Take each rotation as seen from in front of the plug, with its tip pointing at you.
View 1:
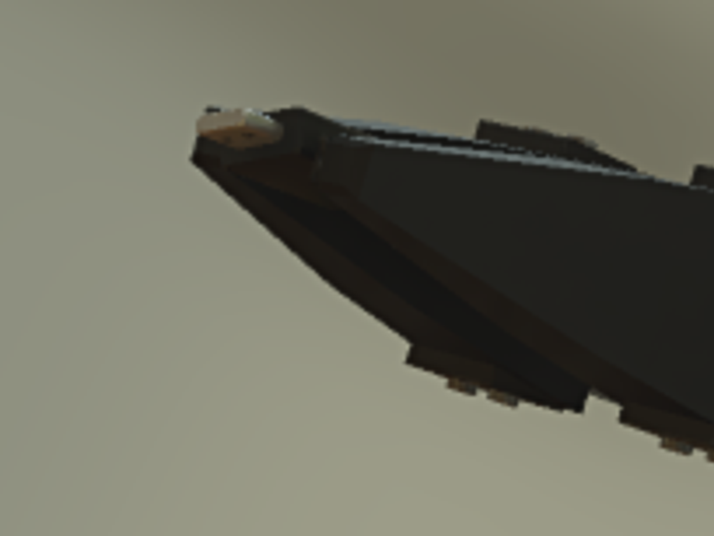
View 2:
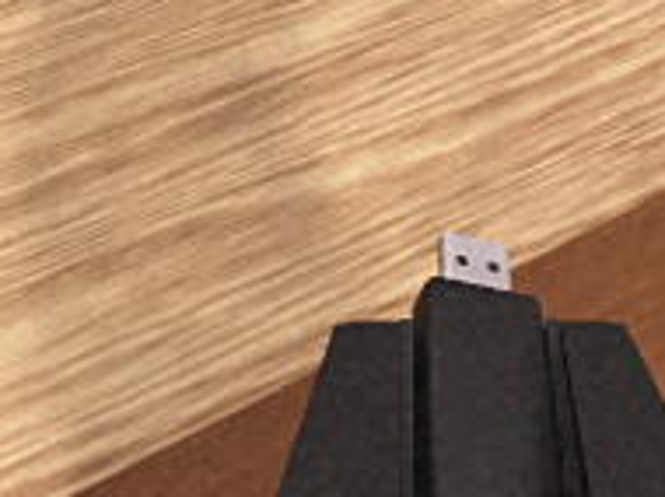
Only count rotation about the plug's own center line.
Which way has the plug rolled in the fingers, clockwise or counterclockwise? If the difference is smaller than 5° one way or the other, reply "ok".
Counterclockwise

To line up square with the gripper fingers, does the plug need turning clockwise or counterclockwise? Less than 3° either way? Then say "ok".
Clockwise
